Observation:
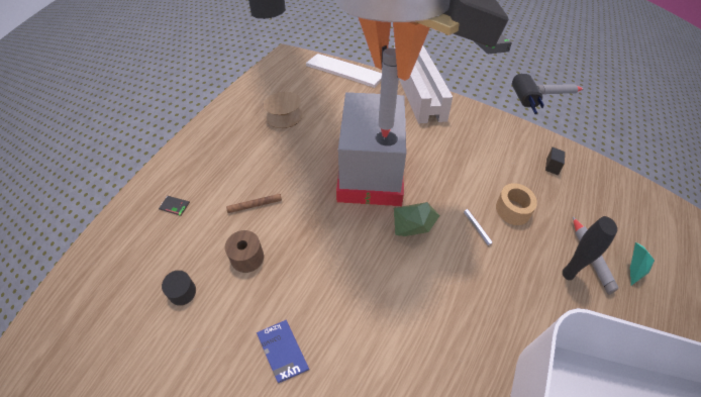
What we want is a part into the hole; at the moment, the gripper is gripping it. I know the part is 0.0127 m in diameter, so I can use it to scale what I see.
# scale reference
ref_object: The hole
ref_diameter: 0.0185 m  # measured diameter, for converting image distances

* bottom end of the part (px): (384, 139)
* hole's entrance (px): (386, 138)
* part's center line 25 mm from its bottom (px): (386, 116)
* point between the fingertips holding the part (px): (391, 73)
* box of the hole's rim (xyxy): [375, 130, 397, 145]
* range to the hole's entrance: 34.7 cm
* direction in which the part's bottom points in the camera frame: [0.03, 0.52, 0.85]
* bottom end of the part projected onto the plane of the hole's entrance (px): (384, 139)

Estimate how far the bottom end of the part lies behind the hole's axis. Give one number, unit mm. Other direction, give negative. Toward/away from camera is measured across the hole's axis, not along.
-1.8

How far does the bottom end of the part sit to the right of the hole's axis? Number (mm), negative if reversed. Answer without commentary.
-1.7

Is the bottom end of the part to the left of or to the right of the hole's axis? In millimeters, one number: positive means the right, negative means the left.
-1.7

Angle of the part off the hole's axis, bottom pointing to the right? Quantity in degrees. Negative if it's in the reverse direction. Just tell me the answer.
-1

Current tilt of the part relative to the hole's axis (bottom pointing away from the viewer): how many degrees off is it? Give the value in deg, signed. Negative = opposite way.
1
